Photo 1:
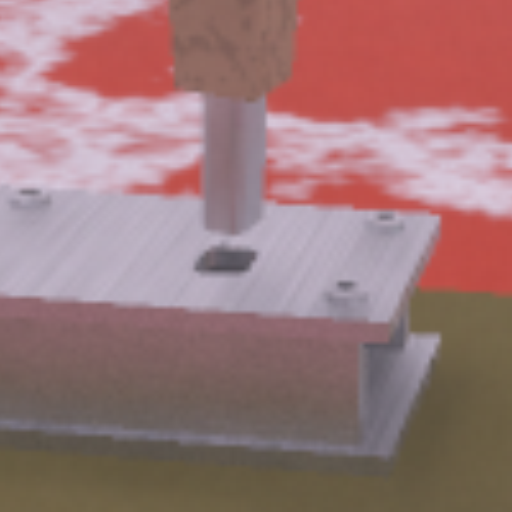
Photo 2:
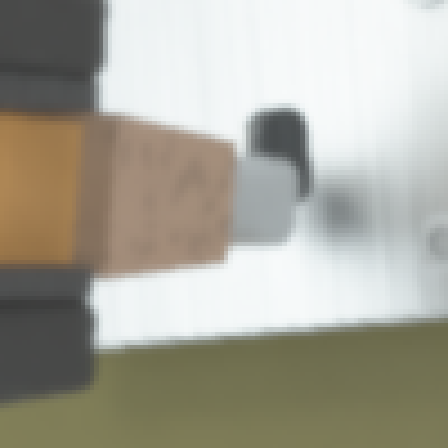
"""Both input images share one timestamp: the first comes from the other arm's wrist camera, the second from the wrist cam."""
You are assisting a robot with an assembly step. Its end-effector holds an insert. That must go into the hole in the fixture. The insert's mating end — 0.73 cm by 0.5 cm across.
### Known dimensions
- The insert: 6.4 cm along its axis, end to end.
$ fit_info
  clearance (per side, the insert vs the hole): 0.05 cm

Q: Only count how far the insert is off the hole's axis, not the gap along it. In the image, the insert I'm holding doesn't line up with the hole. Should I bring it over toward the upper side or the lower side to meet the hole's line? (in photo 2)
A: upper
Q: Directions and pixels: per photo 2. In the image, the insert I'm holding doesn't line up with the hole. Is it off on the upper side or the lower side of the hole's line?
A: lower
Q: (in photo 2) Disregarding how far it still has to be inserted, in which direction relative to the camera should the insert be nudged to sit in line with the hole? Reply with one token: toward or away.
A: away
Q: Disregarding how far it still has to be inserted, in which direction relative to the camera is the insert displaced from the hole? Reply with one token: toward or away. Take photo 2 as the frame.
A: toward
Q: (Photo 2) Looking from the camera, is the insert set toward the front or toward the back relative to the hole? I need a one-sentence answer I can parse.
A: It is set toward the front.
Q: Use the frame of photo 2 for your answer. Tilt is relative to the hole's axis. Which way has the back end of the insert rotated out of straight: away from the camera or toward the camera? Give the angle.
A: Toward the camera, 2°
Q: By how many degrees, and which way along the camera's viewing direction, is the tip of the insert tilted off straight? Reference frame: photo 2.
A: 2° away from the camera
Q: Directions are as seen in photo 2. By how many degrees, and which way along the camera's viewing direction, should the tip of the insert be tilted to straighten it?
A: 2° toward the camera
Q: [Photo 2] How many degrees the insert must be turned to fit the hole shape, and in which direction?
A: 10° counterclockwise
